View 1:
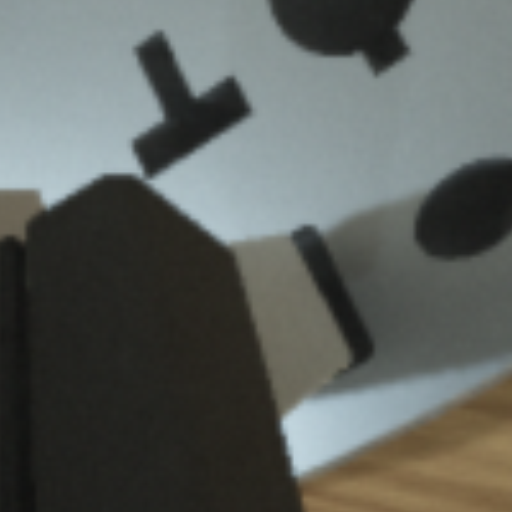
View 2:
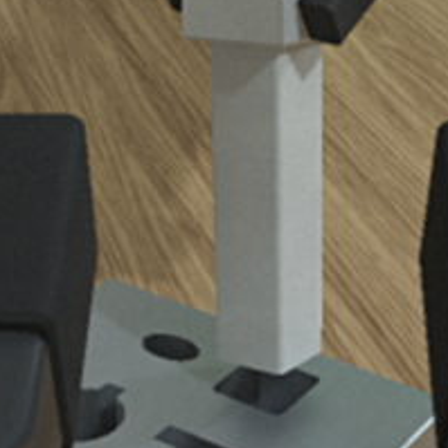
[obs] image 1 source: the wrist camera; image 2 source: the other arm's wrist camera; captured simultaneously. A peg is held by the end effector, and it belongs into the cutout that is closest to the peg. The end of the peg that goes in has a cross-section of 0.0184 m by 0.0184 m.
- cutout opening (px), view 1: (281, 322)
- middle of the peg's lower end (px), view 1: (254, 330)
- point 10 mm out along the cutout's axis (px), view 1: (248, 326)
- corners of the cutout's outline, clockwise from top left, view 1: (190, 291), (312, 219), (379, 354), (249, 422)
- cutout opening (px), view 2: (266, 384)
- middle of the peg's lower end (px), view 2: (269, 354)
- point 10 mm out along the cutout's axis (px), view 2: (267, 348)
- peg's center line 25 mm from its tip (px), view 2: (268, 253)
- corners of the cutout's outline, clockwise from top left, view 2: (209, 389), (255, 353), (323, 378), (278, 417)
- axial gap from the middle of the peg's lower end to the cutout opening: 8.3 mm
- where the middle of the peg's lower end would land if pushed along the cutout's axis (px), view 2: (268, 383)
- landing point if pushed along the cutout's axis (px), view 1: (281, 326)

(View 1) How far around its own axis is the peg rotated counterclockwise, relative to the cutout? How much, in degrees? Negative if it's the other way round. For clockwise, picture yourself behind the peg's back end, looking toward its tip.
-1

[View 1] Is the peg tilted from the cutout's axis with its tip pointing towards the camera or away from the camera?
away

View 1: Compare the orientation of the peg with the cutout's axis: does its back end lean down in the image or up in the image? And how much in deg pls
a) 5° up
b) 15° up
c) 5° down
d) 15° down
c

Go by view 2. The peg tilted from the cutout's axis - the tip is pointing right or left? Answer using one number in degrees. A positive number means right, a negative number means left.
2

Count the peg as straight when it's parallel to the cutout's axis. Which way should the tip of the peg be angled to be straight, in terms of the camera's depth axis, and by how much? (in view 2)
Away from the camera, 11°

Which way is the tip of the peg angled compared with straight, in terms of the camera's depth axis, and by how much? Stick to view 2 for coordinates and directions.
Toward the camera, 11°
